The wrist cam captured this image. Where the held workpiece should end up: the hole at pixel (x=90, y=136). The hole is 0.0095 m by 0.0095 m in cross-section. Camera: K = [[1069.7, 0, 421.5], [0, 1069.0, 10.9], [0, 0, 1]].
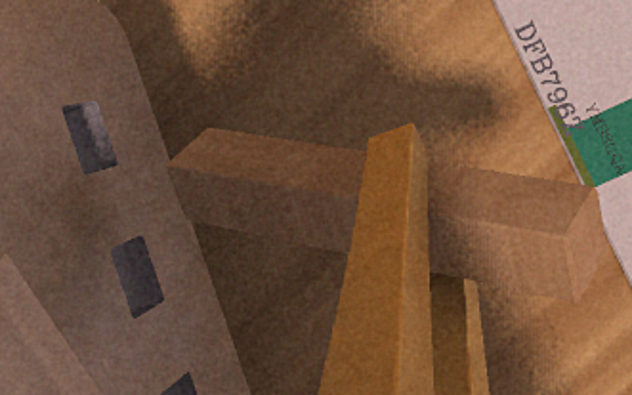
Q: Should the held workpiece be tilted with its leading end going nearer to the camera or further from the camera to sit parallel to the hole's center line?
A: nearer
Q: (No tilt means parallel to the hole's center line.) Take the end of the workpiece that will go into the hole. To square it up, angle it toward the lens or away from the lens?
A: Toward the lens
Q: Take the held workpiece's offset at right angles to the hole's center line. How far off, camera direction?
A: 4 mm too far from the camera.
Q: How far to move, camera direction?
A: 4 mm toward the camera.
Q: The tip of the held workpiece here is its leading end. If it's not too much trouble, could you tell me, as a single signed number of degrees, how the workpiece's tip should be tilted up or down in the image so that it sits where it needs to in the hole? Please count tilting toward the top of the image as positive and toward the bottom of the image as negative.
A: -22°
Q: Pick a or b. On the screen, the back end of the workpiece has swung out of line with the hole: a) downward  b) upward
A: a
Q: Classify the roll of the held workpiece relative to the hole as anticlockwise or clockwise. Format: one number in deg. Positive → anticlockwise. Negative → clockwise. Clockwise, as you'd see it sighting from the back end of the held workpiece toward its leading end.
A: +25
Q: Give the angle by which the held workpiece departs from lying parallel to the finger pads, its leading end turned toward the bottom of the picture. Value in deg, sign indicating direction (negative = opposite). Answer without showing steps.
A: -11
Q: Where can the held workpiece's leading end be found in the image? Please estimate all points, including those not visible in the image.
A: (195, 172)
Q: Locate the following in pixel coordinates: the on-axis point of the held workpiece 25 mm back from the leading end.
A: (345, 200)
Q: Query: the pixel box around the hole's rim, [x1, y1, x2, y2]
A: [60, 100, 118, 175]
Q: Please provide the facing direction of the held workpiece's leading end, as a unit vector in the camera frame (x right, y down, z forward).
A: [-0.85, -0.06, 0.52]
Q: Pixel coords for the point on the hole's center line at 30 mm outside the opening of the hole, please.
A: (291, 60)
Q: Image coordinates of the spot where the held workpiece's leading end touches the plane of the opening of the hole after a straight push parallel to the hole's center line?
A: (128, 196)
